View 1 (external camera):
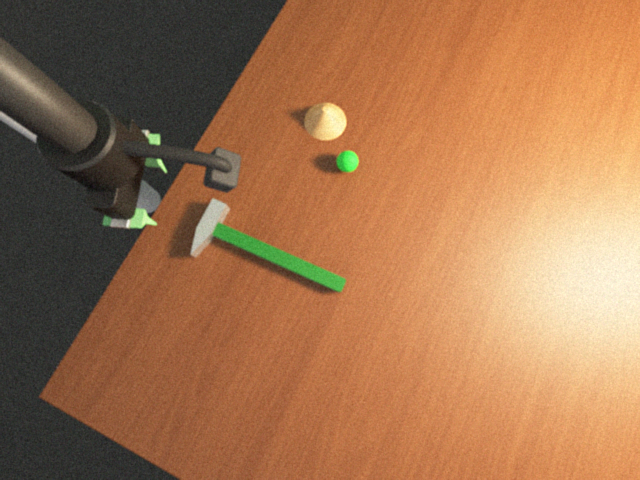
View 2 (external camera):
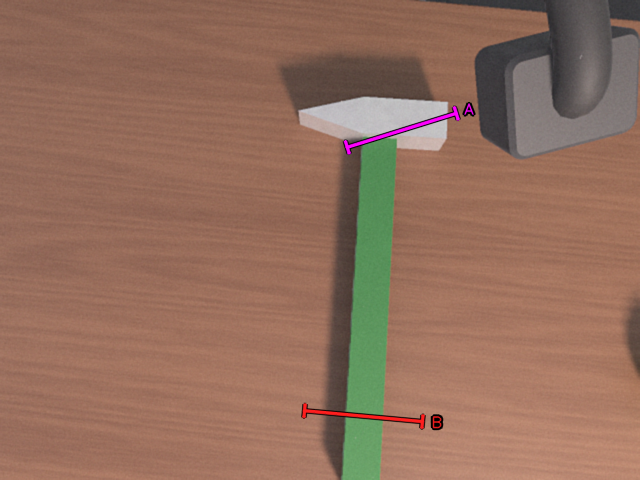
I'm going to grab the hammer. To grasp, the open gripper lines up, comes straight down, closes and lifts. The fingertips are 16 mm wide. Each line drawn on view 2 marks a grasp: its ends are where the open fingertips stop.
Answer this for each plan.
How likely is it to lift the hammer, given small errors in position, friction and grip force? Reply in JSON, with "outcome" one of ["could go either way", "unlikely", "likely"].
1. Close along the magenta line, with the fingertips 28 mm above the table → {"outcome": "unlikely"}
